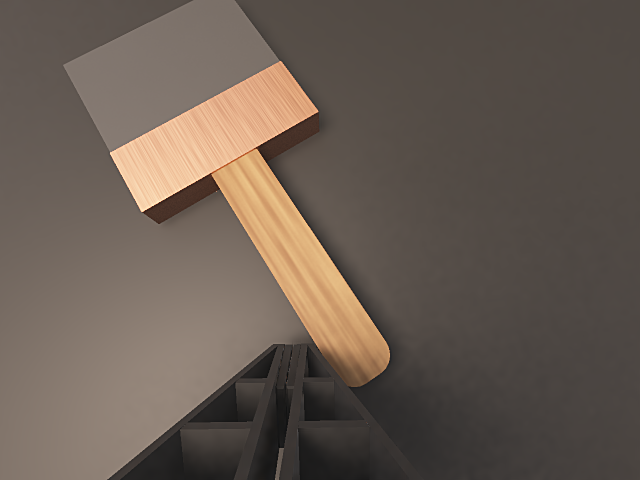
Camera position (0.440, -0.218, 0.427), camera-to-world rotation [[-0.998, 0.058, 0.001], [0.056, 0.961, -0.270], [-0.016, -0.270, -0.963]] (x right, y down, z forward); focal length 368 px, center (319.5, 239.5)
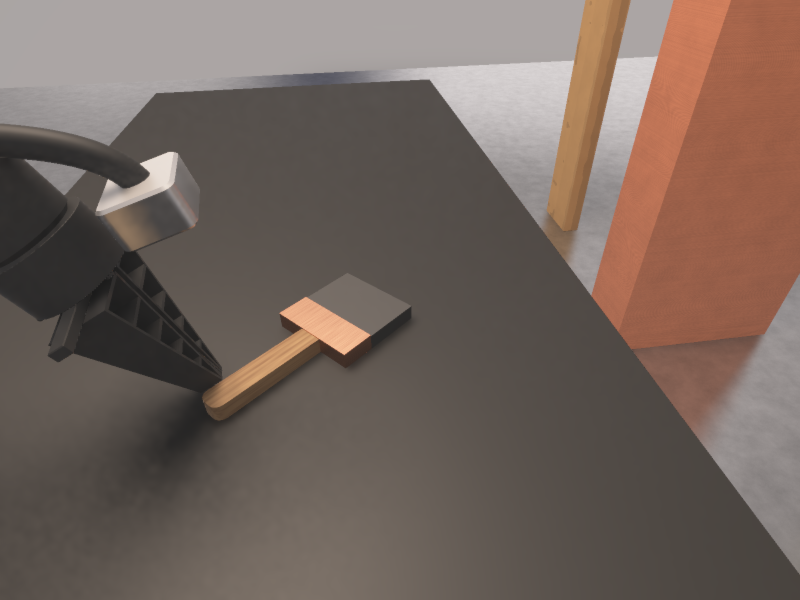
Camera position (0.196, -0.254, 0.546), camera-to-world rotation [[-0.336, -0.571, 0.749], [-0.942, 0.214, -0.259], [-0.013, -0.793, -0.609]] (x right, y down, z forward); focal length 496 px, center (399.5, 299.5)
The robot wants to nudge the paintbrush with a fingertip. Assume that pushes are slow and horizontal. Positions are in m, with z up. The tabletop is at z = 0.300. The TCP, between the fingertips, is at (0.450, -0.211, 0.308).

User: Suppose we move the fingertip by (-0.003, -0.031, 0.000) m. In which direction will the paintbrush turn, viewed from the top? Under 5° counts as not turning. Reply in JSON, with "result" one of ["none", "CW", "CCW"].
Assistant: {"result": "CCW"}

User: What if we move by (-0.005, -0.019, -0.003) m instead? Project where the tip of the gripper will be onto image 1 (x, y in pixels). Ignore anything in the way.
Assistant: (307, 307)
